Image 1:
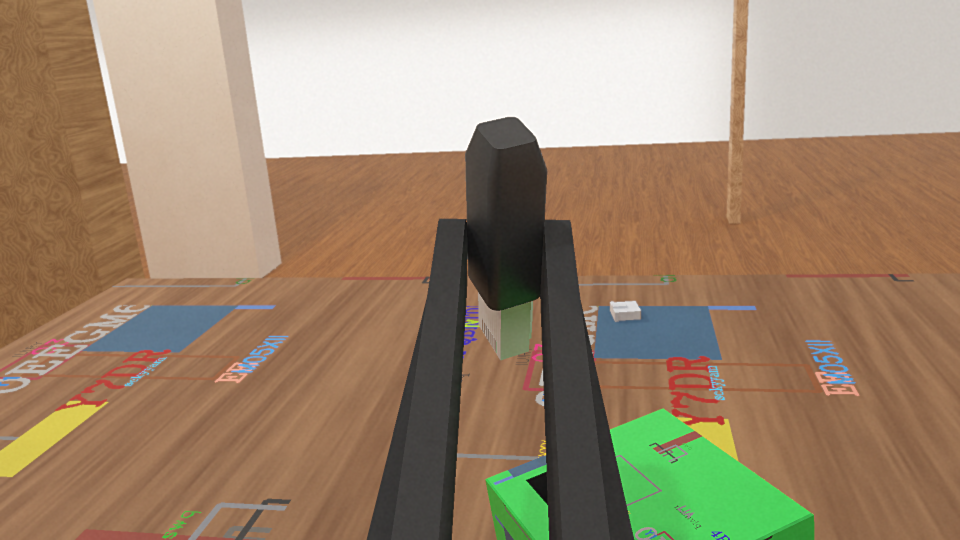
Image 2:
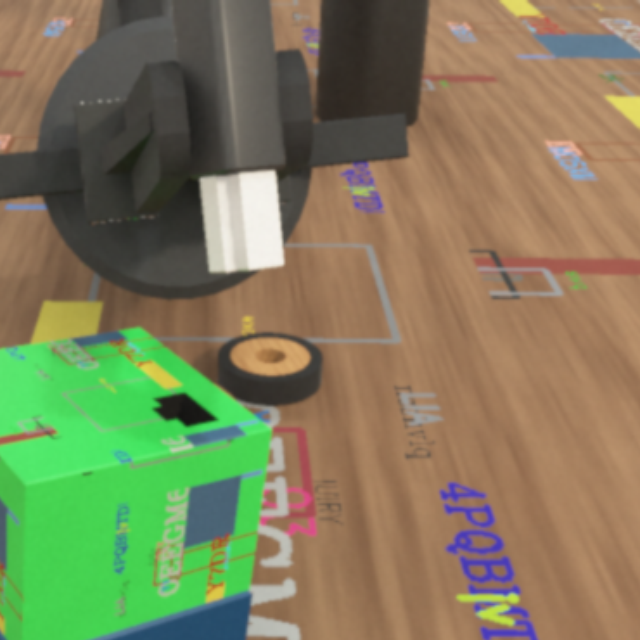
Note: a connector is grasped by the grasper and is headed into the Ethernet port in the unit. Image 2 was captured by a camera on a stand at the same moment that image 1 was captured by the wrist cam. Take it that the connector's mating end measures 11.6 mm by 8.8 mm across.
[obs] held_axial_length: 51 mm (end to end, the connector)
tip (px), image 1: (503, 338)
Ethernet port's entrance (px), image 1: (552, 488)
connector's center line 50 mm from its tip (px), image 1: (505, 135)
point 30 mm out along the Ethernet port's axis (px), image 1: (533, 365)
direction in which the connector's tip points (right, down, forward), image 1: [0.01, 0.77, 0.64]
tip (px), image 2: (246, 268)
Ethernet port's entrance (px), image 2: (185, 409)
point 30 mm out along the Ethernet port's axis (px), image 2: (201, 252)
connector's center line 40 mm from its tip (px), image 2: (221, 10)
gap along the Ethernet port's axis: 31.5 mm
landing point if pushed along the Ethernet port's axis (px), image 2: (226, 439)
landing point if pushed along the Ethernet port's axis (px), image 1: (524, 461)
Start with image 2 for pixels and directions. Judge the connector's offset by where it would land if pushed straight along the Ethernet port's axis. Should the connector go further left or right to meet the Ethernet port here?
left
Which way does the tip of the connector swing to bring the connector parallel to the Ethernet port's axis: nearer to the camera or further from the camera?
further
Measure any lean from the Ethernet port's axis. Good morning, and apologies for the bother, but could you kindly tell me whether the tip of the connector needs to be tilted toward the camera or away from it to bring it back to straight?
Away
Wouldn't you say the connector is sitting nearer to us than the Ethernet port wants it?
Yes
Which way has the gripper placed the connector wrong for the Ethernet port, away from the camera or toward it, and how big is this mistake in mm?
Toward the camera, 9.7 mm.
